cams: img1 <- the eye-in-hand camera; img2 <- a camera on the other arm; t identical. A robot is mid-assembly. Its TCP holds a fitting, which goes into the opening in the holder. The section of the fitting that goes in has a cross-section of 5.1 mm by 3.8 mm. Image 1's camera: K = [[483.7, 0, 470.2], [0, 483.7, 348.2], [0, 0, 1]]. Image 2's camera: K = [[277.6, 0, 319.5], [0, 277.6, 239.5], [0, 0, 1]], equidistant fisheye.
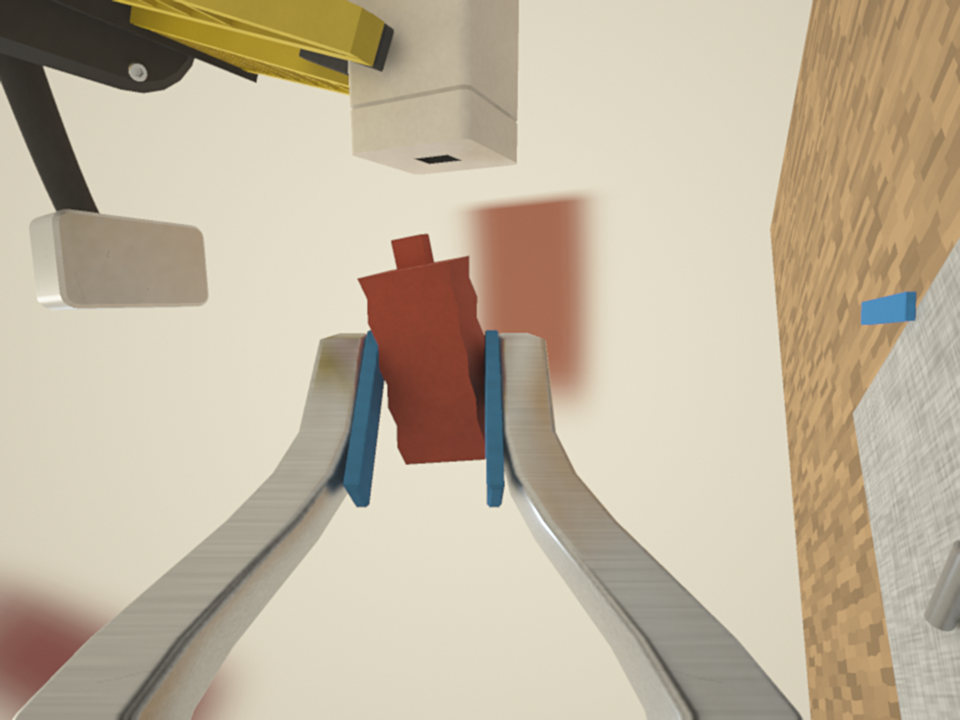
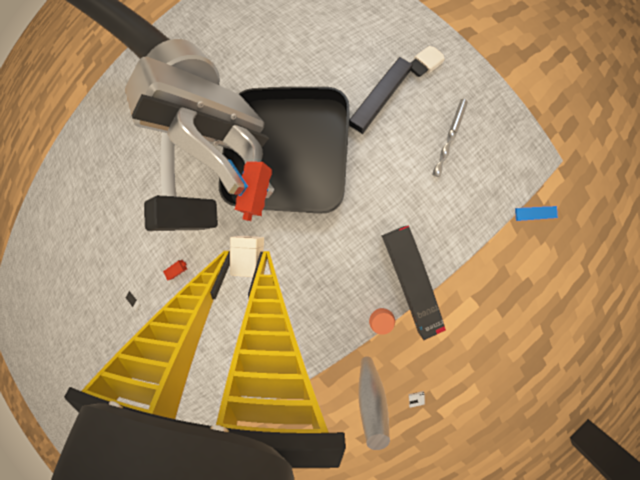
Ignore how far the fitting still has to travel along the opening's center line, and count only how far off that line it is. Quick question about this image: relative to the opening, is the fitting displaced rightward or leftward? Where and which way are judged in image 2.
It's displaced leftward.

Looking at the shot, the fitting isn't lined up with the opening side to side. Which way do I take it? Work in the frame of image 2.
Right

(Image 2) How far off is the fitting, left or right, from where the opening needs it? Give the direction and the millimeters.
1.1 mm left

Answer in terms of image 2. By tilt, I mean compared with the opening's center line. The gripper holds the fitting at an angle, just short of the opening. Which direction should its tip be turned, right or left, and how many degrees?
Right, 9 degrees

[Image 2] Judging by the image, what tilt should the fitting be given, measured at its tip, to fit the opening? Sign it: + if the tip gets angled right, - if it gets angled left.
9°

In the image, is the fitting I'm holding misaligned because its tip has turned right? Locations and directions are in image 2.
No

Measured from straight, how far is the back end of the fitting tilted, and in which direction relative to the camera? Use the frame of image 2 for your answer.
6°, away from the camera

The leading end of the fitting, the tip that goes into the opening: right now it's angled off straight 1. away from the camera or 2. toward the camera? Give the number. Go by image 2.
2

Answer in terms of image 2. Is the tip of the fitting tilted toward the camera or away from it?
toward

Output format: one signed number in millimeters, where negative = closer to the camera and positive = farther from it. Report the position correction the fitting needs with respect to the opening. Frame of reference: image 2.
5.7
